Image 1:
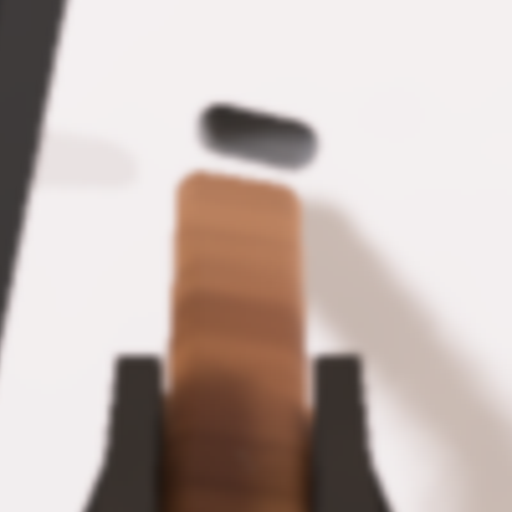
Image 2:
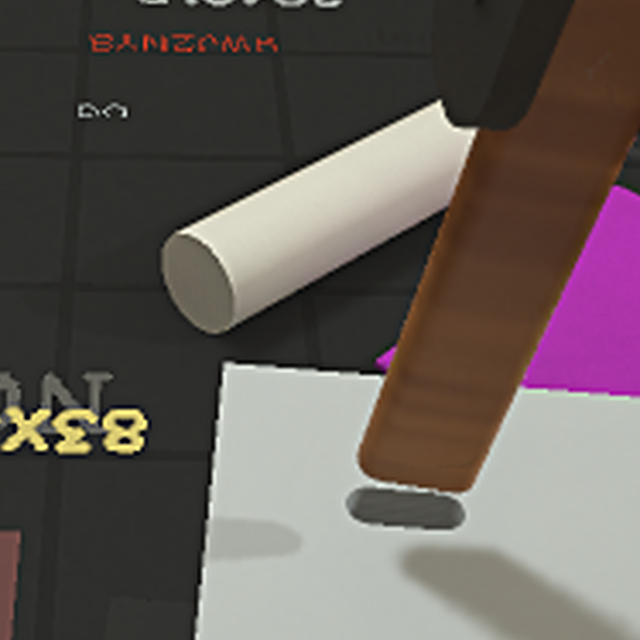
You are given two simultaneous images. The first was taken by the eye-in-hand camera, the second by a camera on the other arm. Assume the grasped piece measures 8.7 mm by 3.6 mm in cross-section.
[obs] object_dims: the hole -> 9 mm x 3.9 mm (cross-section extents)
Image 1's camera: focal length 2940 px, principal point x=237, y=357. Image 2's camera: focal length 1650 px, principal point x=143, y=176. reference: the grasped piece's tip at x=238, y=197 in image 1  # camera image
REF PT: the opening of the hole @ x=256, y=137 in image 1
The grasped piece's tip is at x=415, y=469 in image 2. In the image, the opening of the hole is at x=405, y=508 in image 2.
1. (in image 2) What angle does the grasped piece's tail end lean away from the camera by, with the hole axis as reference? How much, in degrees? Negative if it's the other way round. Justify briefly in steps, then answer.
If it were straight, the grasped piece would be seen about 47° from end-on
It's seen about 39° from end-on
Its tail end leans 47 - 39 = 8° nearer to the camera, so its leading end points further from the camera
Answer: -8
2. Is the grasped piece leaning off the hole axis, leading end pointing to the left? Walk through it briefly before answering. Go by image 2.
Leading end at x=415, y=469
30 mm back along its center line: x=539, y=172
If it were straight, that would be at x=467, y=111
The difference has a component of 78.5 px to the right
At about 16.9 px/mm, that's 78.5 / 16.9 = 4.6 mm
Its tail end leans asin(4.6 / 30) = 9° that way, so its leading end points to the left
Answer: Yes
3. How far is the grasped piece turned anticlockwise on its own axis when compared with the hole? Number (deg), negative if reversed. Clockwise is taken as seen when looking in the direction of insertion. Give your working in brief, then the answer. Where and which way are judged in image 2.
Across its leading end, its midline runs from x=356, y=459 to x=473, y=478
Matched to the hole, that would run from x=356, y=458 to x=473, y=479
So it's rolled about 1° anticlockwise
Answer: 1
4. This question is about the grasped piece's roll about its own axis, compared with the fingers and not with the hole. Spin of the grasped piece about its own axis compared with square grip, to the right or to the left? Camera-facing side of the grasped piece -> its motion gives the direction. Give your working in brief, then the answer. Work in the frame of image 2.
Across its leading end, its midline runs from x=356, y=459 to x=473, y=478
Square in the fingers, that would run from x=357, y=468 to x=472, y=470
So it's rolled about 10° to the left
Answer: Left
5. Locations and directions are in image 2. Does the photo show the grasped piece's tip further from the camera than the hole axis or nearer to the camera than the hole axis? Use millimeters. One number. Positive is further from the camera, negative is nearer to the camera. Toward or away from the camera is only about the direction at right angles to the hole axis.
-2.9
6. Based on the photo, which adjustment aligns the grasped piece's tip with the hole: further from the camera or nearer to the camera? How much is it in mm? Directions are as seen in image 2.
Further, 2.9 mm
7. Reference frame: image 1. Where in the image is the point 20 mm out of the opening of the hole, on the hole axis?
x=227, y=200
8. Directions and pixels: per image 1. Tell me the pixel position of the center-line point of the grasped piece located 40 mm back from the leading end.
x=238, y=488
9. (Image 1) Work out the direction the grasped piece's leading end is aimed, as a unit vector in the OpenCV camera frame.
[0.00, -0.45, 0.89]
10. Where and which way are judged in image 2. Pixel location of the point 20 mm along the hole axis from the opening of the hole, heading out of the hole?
x=435, y=298
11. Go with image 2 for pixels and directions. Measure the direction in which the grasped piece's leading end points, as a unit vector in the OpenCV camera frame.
[-0.13, 0.71, 0.70]
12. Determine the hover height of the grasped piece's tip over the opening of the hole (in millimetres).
6.8 mm
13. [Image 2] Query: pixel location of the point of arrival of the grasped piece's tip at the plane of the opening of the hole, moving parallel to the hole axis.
x=405, y=536
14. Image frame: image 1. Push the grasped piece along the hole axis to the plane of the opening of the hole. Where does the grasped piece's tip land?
x=247, y=176
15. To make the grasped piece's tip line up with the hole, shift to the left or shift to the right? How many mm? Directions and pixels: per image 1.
Right, 0.7 mm
